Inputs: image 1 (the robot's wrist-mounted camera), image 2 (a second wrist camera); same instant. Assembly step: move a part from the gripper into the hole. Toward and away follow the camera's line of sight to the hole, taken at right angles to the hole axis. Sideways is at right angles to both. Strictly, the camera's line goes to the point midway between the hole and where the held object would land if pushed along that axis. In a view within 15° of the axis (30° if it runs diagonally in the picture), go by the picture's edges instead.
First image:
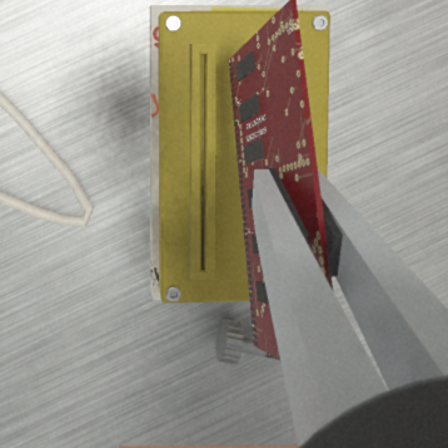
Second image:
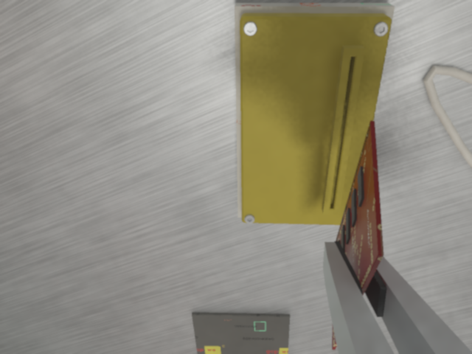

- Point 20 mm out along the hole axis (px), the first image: (211, 174)
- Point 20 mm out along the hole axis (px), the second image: (347, 158)
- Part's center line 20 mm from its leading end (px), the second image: (350, 234)
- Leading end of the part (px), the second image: (350, 196)
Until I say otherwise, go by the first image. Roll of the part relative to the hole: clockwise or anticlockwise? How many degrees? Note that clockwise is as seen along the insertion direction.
0°
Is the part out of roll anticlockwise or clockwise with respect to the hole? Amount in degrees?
0°
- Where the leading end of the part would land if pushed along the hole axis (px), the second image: (332, 144)
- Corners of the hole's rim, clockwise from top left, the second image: (350, 60), (355, 60), (333, 206), (330, 206)
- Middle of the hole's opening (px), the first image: (203, 163)
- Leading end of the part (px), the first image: (242, 193)
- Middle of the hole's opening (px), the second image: (341, 141)
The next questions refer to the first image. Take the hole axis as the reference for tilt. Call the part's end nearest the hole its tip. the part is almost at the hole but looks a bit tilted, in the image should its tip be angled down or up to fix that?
its tip should be angled up.
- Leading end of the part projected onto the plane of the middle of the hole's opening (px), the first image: (214, 159)
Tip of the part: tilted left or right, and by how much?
Left by 7°
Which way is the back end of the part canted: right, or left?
It's canted right.
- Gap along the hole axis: 53.0 mm
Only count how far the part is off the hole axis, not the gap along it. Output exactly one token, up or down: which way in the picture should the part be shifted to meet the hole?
down
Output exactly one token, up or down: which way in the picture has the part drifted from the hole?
up
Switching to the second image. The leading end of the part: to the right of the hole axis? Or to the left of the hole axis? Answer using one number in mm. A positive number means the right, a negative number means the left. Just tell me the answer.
-5.0
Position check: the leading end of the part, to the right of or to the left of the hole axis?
Left
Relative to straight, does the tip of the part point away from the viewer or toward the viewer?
toward
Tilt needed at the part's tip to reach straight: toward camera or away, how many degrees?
Away, 16°
